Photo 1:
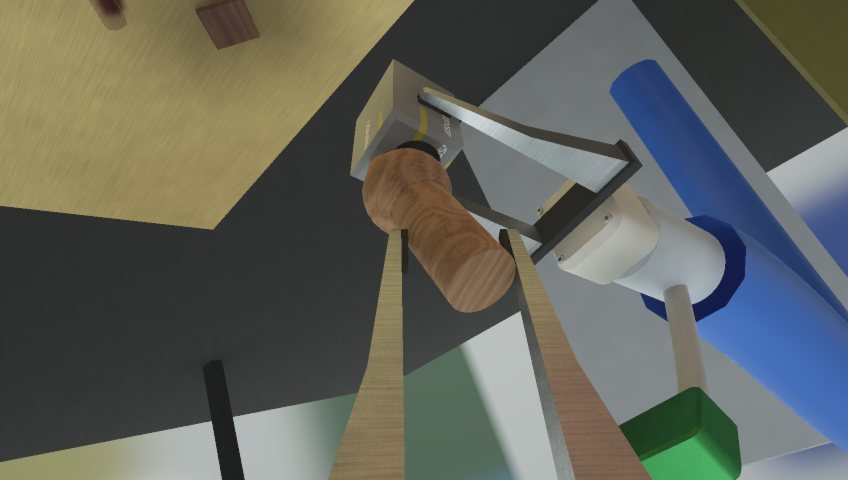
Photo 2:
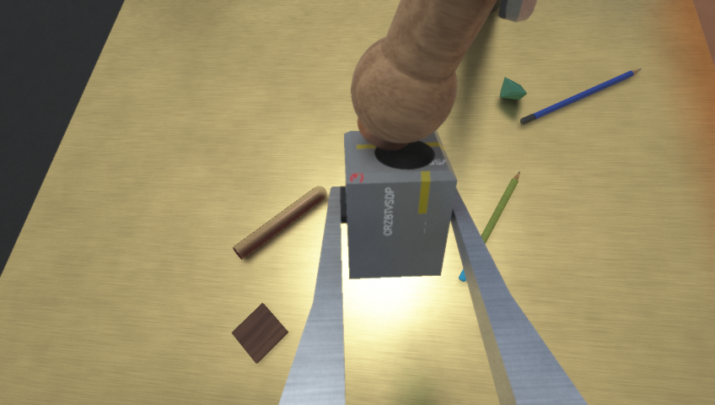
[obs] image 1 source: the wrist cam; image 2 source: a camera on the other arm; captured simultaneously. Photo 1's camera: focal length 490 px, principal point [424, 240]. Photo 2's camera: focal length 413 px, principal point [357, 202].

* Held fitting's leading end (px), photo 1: [389, 172]
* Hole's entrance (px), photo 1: [415, 162]
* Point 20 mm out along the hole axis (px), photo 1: [416, 191]
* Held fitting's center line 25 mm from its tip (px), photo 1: [414, 201]
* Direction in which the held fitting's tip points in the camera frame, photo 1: [-0.42, -0.54, 0.73]
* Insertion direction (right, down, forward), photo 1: [-0.04, -0.68, 0.73]
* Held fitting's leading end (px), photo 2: [383, 130]
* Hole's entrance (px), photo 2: [404, 153]
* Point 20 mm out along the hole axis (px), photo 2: [408, 99]
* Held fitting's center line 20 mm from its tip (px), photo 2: [404, 86]
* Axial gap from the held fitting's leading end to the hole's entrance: 4.8 mm
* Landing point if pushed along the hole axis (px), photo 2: [383, 141]
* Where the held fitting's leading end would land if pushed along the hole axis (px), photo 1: [389, 165]

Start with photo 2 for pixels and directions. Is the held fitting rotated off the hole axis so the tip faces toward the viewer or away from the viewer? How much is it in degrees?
14° away

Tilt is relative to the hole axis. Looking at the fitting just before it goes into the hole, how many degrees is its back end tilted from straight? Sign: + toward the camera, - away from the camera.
+14°

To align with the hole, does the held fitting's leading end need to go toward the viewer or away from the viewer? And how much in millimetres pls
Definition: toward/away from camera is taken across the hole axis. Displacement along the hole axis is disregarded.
7.3 mm toward

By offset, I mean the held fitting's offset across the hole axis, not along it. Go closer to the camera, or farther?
Closer.

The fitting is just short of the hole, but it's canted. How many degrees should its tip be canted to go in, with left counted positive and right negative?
-19°
